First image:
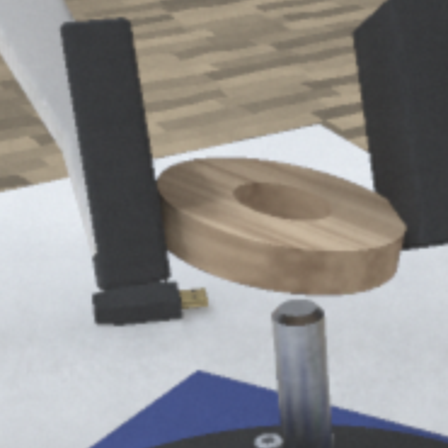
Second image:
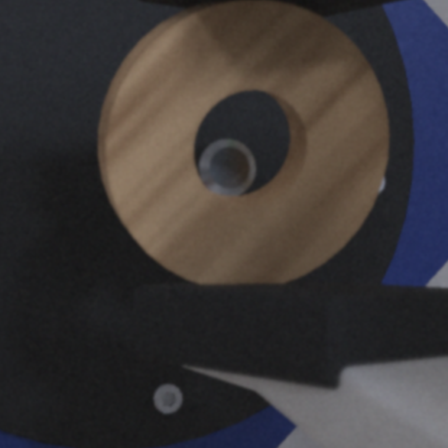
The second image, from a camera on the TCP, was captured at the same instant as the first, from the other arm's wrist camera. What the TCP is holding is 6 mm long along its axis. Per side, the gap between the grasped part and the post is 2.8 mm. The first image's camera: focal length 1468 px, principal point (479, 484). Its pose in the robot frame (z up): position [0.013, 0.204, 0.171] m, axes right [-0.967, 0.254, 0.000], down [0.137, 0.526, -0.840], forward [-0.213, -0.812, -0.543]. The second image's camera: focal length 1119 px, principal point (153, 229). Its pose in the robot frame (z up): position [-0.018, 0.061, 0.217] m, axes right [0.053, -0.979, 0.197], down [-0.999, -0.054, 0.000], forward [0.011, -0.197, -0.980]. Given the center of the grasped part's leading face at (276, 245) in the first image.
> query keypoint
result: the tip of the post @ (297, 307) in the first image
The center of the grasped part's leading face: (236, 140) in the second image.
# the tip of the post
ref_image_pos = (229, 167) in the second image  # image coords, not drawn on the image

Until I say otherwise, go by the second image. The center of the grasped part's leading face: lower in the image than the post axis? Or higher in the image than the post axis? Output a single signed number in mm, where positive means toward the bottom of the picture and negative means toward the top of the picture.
-2.9
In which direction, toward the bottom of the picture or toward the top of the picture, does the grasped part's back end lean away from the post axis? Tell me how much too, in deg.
Down, 13 deg
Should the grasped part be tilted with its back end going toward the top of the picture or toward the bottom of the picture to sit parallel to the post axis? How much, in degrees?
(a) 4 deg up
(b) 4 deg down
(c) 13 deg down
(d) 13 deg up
d
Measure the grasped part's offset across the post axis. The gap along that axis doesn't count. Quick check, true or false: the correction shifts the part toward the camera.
False
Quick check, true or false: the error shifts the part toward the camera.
True
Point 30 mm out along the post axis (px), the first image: (281, 85)
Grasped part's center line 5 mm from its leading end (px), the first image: (282, 208)
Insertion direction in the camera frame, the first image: [0.00, 0.84, 0.54]
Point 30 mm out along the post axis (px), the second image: (312, 150)
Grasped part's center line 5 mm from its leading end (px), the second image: (248, 147)
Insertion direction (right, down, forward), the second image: [-0.20, 0.00, 0.98]
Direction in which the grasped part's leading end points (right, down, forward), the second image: [-0.20, -0.23, 0.95]
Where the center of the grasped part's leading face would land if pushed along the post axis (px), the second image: (213, 147)
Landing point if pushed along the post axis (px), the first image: (282, 316)
